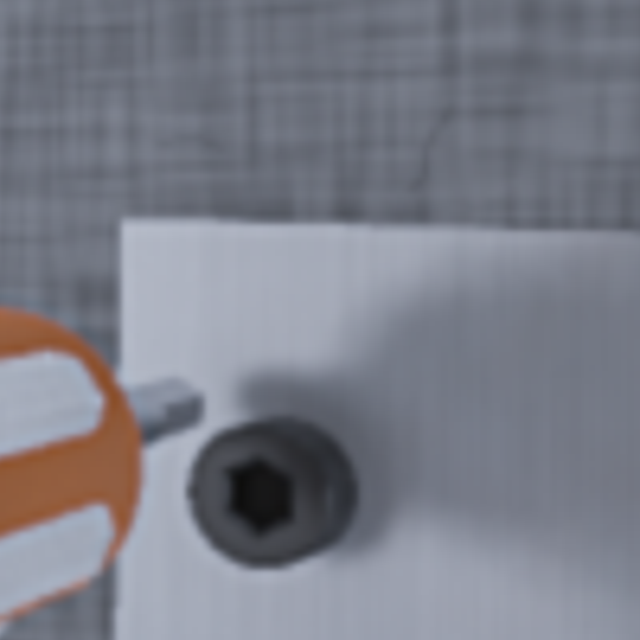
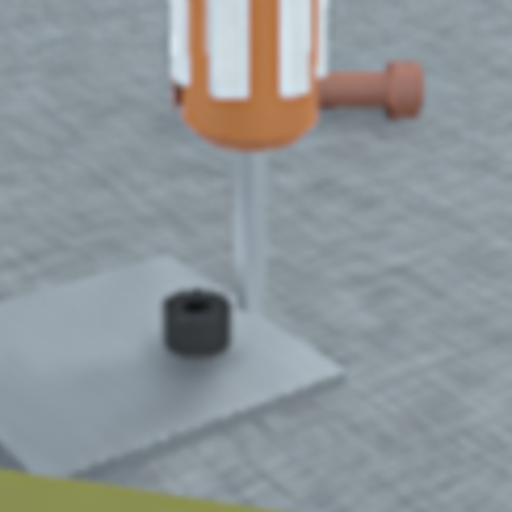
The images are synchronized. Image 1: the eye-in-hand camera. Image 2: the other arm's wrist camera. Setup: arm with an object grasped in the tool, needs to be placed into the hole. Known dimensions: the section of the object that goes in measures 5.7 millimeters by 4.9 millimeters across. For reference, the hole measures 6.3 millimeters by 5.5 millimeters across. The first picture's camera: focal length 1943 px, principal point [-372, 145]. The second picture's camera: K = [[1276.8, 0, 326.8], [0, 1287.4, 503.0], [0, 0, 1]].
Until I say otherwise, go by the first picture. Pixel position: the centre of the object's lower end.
[178, 406]
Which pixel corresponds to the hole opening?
[256, 497]
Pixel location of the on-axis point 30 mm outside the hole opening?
[120, 539]
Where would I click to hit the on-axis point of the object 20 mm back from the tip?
[87, 431]
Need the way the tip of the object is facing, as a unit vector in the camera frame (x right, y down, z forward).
[0.61, 0.00, 0.79]
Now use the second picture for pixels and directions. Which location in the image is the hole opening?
[196, 303]
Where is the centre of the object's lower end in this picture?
[252, 308]
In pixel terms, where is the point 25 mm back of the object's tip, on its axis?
[250, 176]
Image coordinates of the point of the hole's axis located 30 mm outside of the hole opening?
[194, 146]
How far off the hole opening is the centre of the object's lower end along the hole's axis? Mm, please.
0.2 mm
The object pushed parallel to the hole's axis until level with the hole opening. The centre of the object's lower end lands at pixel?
[251, 309]
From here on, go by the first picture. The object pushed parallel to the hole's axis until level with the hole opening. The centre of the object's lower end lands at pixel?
[179, 405]
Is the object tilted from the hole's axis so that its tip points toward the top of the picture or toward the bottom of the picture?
up
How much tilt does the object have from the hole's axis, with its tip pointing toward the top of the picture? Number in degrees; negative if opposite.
2
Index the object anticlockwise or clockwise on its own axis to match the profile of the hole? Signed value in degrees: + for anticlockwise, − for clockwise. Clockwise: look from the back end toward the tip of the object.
2
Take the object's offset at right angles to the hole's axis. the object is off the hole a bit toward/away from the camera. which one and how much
away, 4.4 mm
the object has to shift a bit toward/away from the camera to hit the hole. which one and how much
toward, 4.4 mm
